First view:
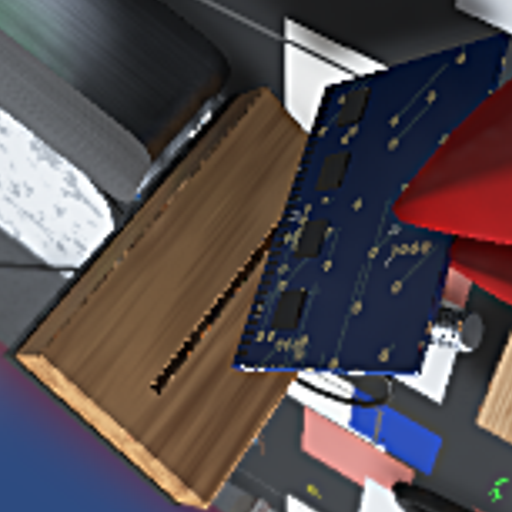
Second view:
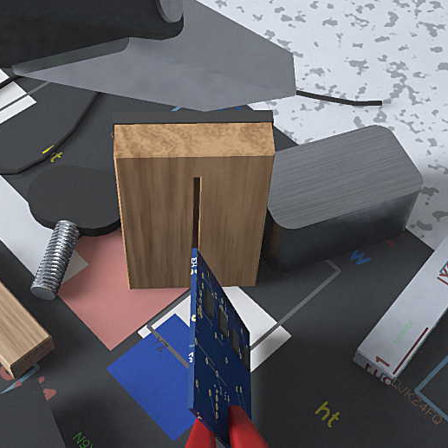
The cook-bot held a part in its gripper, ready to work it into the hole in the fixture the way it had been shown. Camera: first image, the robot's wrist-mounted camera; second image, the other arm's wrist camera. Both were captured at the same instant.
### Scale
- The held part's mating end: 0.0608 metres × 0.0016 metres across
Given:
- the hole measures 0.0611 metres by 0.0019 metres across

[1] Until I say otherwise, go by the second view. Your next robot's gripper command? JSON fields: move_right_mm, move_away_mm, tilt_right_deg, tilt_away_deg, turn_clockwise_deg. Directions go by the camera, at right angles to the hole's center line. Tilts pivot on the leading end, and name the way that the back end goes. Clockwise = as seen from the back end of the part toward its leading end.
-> {"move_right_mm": -8.1, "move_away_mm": -5.5, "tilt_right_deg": 3, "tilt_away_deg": -2, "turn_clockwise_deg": 19}

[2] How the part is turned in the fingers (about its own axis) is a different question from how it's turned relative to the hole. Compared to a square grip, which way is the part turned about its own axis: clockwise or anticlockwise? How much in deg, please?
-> anticlockwise, 19 degrees

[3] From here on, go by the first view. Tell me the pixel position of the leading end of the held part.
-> [283, 220]

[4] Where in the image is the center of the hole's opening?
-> [243, 275]

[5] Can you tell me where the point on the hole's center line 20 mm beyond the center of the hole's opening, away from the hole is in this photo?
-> [295, 269]

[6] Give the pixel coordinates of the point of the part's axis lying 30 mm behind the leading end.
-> [385, 205]

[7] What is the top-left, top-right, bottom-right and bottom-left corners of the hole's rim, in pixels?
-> [315, 174], [320, 180], [161, 389], [154, 383]

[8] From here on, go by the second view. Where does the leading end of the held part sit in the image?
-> [223, 294]

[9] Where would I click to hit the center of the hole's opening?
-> [195, 234]

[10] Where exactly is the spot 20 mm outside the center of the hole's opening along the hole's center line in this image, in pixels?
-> [198, 285]

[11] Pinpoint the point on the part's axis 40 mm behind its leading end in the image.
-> [223, 412]

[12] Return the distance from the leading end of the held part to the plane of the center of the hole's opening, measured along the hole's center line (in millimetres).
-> 21 mm

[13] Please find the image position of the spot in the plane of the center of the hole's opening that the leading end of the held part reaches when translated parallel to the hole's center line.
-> [220, 241]

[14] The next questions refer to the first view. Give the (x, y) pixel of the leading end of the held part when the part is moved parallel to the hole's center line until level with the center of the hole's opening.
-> [230, 230]
